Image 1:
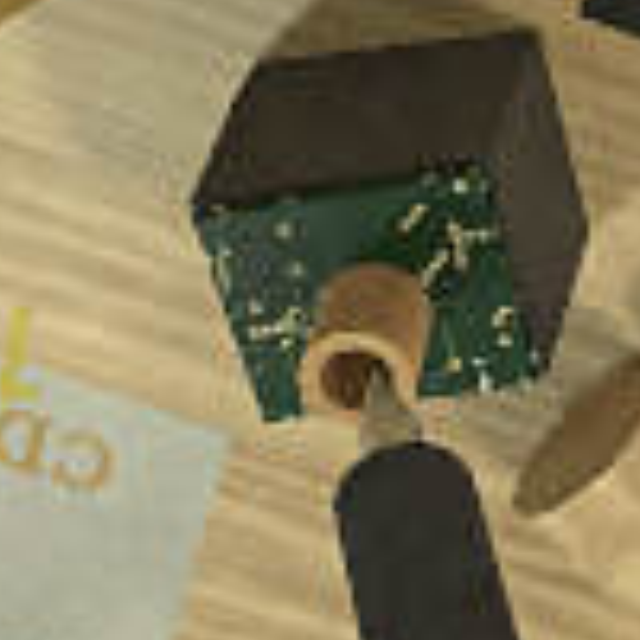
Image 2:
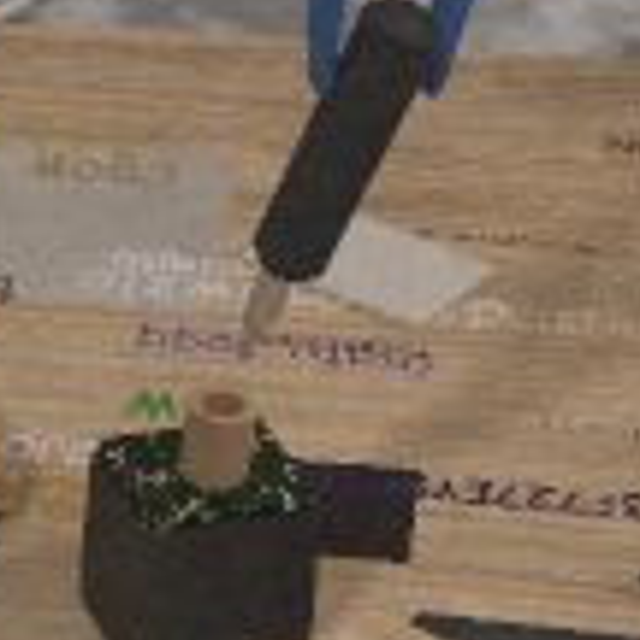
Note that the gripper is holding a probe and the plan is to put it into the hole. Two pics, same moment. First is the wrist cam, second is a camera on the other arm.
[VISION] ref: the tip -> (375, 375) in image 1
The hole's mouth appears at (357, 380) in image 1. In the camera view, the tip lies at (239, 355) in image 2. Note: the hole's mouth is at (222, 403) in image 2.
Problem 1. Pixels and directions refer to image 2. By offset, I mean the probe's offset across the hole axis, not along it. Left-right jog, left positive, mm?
1 mm
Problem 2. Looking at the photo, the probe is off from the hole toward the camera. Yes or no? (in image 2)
No
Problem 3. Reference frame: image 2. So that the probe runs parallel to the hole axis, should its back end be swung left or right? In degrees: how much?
Left, 16°
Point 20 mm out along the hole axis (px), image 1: (320, 513)
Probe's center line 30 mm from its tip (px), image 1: (428, 596)
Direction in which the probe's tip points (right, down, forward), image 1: [-0.28, -0.54, 0.80]
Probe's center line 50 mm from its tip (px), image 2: (388, 52)
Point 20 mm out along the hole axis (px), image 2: (240, 285)
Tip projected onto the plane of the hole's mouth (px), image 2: (234, 387)
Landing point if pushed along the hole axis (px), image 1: (384, 340)
